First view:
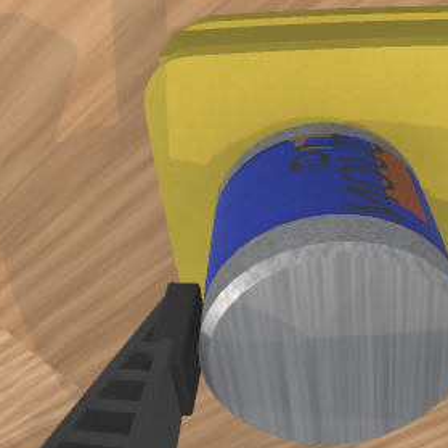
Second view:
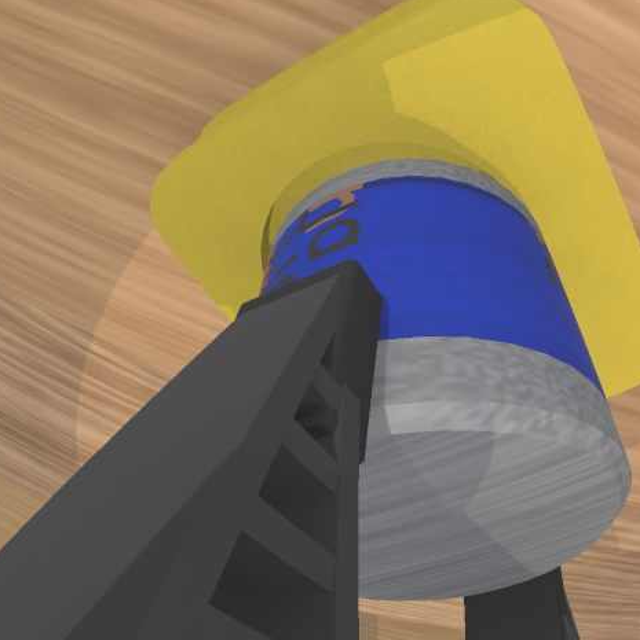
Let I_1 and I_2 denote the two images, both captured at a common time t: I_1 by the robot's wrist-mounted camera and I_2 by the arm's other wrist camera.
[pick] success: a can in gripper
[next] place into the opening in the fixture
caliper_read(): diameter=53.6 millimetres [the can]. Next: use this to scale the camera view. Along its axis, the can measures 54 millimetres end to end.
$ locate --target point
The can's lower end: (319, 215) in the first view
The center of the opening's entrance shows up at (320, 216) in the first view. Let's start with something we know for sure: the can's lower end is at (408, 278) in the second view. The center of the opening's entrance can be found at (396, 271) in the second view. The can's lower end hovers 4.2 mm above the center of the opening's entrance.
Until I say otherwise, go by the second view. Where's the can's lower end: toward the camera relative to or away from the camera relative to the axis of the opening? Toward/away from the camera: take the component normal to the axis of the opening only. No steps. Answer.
toward
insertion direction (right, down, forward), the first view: [0.00, -0.50, 0.87]
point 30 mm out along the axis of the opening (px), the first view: (318, 290)
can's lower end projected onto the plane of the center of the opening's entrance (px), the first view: (320, 206)
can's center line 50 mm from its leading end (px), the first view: (337, 349)
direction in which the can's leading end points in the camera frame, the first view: [-0.08, -0.46, 0.89]
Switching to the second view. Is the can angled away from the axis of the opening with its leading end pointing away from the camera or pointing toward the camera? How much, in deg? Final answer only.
toward, 2.8 degrees
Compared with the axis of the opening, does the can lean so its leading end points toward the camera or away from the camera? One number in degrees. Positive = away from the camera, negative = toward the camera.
-2.8
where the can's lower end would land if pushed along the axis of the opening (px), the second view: (409, 266)
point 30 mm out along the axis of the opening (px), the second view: (385, 379)
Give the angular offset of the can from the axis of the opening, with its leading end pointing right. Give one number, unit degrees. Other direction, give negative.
-4.8
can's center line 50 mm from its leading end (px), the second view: (426, 514)
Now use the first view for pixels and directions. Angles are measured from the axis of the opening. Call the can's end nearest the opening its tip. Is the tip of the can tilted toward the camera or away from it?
away
